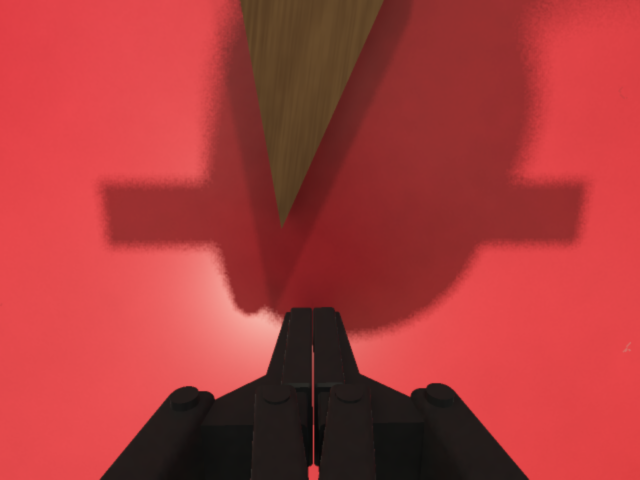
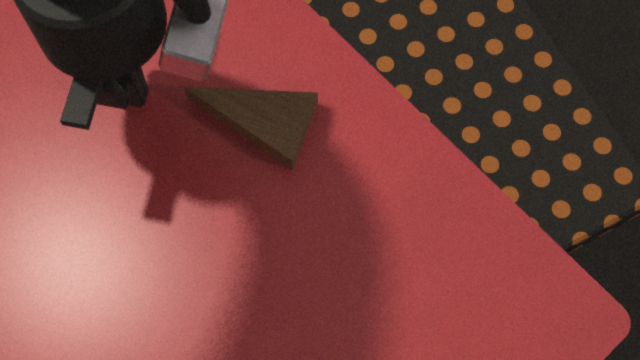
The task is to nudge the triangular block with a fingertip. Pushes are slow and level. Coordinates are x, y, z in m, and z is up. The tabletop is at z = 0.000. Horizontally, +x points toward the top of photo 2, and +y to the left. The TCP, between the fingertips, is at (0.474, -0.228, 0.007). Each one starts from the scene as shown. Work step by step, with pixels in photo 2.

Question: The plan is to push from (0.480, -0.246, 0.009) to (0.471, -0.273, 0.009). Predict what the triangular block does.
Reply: Center of mass: (265, 118)
Path: (160, 85) to (204, 99)
The line of the push goes through the center of mass.
That leaves almost no lever to turn it.
Answer: It slides along with almost no turn.

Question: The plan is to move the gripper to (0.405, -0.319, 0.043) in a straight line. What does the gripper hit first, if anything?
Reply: Path of the gripper's tip: (132, 95) to (275, 181)
Height above the table: 0.007 m to 0.043 m
Nothing is in the way.
Answer: Nothing

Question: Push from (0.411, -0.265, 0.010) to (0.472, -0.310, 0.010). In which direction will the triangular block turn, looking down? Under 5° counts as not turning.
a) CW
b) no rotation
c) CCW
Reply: Center of mass: (265, 118)
Path: (187, 189) to (264, 95)
Looking along the push, its line passes 0.009 m left of the center of mass.
Pushing on the left turns it clockwise.
Answer: a

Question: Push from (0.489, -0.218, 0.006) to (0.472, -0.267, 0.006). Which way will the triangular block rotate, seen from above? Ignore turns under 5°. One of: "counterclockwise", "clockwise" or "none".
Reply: Center of mass: (265, 118)
Path: (117, 74) to (195, 99)
Looking along the push, its line passes 0.001 m right of the center of mass.
That leaves almost no lever to turn it.
Answer: none

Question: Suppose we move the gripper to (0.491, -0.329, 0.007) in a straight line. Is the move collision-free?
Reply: Path of the gripper's tip: (132, 95) to (296, 70)
Height above the table: 0.007 m to 0.007 m
After 0.025 m, a finger hits the triangular block at (186, 93).
Answer: No
